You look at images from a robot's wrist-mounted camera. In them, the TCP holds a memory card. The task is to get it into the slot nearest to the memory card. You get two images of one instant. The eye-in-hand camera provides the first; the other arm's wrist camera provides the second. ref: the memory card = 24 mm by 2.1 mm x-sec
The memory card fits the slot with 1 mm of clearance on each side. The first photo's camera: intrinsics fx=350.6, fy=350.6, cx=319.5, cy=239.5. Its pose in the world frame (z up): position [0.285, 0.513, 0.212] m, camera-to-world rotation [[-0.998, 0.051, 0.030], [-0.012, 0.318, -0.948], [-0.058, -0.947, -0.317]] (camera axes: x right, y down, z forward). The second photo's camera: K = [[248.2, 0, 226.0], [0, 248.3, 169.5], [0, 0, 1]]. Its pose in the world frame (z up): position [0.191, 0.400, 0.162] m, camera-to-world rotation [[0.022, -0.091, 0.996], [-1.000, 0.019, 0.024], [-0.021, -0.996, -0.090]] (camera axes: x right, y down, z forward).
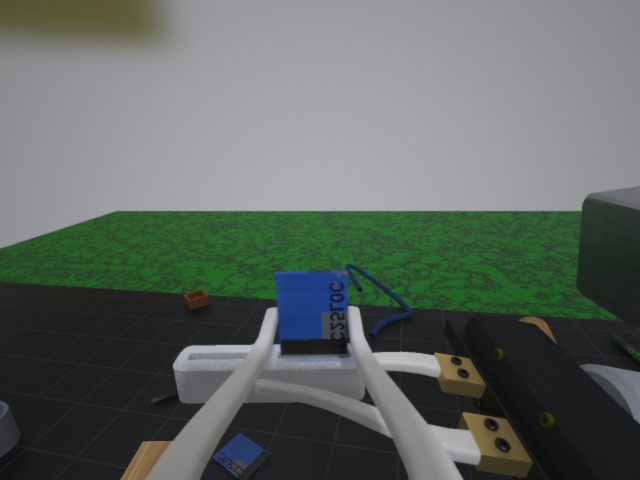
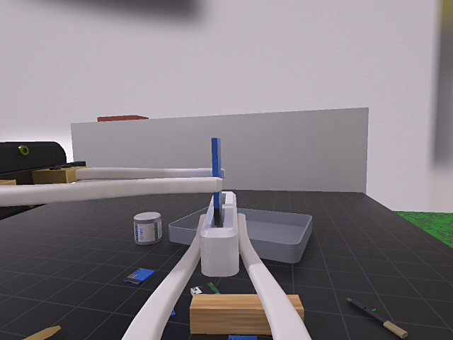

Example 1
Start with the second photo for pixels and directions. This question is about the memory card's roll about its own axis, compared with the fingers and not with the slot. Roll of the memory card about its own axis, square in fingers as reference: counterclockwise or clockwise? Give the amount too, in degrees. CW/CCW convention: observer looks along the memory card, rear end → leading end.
0.0 degrees

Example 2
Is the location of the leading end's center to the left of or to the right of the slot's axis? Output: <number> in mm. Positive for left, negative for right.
0.0

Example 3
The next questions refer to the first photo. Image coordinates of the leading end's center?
(314, 353)

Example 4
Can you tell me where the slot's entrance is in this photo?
(314, 353)

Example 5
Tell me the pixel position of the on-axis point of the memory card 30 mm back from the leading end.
(311, 277)

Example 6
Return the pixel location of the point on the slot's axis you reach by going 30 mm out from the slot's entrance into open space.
(311, 278)

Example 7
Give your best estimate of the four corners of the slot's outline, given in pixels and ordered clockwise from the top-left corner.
(279, 350), (349, 349), (350, 356), (277, 357)

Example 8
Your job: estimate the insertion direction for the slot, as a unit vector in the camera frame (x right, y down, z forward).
[0.03, 0.95, 0.32]

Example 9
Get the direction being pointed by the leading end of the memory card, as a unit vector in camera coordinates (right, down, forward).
[0.03, 0.95, 0.32]

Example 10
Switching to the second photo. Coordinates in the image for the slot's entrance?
(218, 216)

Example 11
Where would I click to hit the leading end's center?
(218, 215)

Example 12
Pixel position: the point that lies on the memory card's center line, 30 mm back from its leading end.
(216, 143)

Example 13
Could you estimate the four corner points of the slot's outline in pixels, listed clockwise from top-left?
(215, 207), (224, 207), (222, 227), (211, 227)

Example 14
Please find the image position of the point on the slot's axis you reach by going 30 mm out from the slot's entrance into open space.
(216, 143)

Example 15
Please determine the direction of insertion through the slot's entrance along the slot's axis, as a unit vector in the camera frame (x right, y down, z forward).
[0.03, 0.99, 0.12]

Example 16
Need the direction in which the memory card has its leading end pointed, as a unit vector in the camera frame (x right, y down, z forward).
[0.03, 0.99, 0.12]

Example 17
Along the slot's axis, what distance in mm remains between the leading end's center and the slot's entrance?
0.3 mm

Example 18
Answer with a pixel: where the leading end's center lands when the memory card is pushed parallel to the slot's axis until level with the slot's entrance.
(218, 216)

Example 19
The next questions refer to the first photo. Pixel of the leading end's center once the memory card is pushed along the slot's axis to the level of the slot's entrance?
(314, 353)

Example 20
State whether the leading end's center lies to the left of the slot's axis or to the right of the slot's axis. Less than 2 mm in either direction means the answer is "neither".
neither
